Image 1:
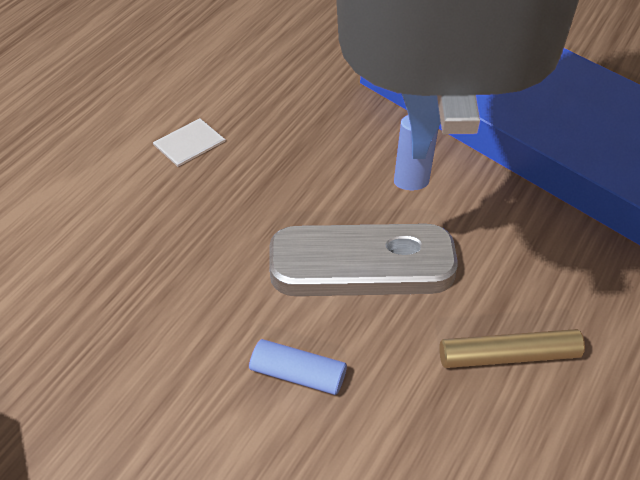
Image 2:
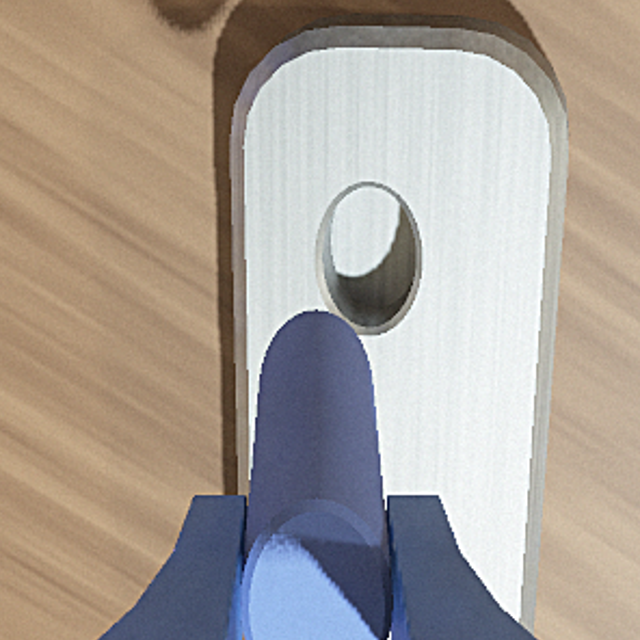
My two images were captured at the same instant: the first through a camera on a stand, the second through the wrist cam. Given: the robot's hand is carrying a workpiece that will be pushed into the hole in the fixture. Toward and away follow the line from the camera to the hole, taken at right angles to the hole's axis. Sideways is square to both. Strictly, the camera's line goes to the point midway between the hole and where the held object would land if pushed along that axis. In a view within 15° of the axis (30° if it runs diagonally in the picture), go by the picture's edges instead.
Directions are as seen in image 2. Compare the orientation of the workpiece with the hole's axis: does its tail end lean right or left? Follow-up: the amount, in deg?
Right, 8°
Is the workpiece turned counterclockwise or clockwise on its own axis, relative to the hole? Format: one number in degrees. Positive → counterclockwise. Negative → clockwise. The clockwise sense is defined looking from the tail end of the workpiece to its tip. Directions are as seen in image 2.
0
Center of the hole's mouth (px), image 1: [403, 245]
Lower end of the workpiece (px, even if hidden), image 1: [411, 181]
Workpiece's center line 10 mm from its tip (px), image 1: [413, 164]
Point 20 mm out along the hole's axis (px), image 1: [407, 210]
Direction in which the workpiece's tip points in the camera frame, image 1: [-0.01, 0.56, 0.83]
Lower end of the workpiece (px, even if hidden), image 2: [315, 392]
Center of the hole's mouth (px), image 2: [368, 260]
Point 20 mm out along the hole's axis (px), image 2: [340, 329]
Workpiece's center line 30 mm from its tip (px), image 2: [316, 583]
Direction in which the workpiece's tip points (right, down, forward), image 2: [0.00, -0.46, 0.89]
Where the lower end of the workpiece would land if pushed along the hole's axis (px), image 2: [369, 259]
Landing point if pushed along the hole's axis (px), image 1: [404, 245]
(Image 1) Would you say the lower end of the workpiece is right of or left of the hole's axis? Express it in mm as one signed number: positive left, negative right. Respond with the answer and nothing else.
-0.1
